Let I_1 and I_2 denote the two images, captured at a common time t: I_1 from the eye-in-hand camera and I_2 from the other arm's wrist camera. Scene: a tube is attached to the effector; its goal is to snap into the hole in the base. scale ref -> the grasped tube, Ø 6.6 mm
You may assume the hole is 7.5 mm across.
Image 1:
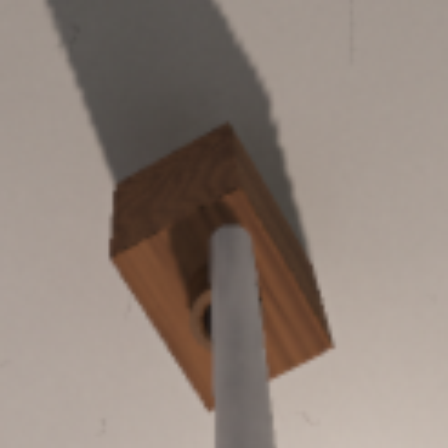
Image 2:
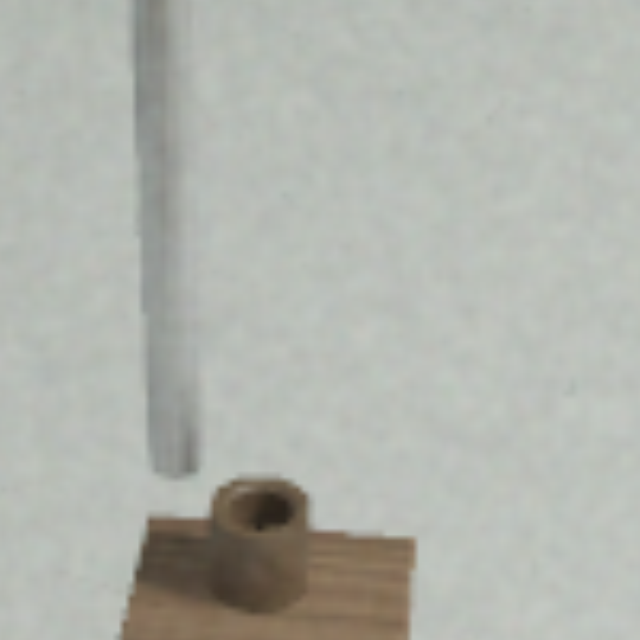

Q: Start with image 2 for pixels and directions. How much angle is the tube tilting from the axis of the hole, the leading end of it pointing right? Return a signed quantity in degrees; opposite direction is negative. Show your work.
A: Leading end at [177, 461]
50 mm back along its center line: [164, 85]
If it were straight, that would be at [182, 85]
The difference has a component of 17.8 px left
At about 9.43 px/mm, that's 17.8 / 9.43 = 1.9 mm
Its back end leans asin(1.9 / 50) = 2° that way, so its leading end points right
Answer: 2

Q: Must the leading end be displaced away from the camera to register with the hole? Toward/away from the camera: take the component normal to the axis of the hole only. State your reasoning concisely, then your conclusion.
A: Image 2: leading end at [177, 461], hole at [260, 506]
Image 1: leading end at [231, 245], hole at [226, 320]
Let g be the gap along the axis, d the offset away from image 2's camera, and s the offset to the right in image 2
s ≈ -9.7 mm
In image 2 it looks 4.9 mm out along the axis: 0.79 g + 0.61 d + 0.01 s = 4.9
In image 1 it looks 1.9 mm across the axis (right is positive): 0.87 d + 0.5 s = 1.9
Solving: g = 0.3 mm, d = 7.8 mm
Answer: no
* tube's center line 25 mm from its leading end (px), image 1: [235, 306]
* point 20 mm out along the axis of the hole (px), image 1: [233, 377]
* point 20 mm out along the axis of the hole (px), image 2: [265, 362]
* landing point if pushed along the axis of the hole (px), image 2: [177, 463]
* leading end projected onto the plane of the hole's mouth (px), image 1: [230, 245]
